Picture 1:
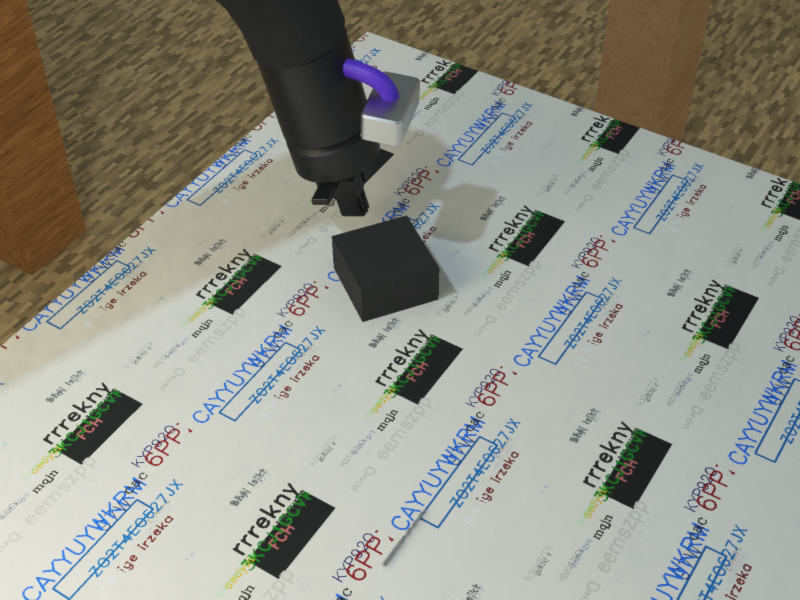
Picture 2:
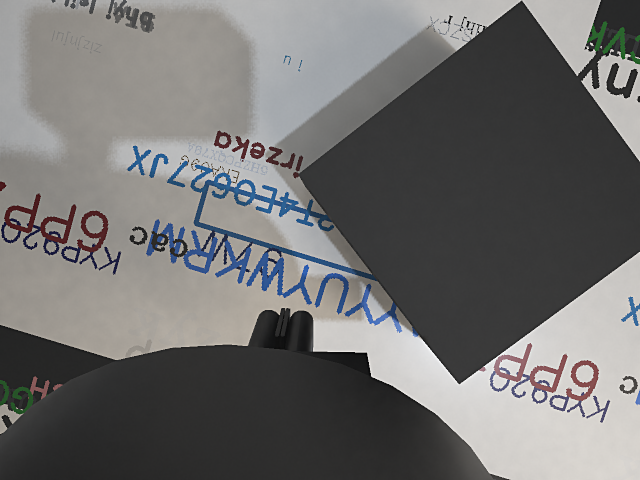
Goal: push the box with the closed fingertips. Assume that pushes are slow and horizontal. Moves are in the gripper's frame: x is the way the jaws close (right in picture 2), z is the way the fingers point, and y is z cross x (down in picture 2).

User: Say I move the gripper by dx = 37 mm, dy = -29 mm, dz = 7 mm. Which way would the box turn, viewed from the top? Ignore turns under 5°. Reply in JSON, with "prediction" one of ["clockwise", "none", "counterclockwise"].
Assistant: {"prediction": "none"}

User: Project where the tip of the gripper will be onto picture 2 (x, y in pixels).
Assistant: (423, 239)

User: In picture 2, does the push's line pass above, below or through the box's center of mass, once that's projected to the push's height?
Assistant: Through it
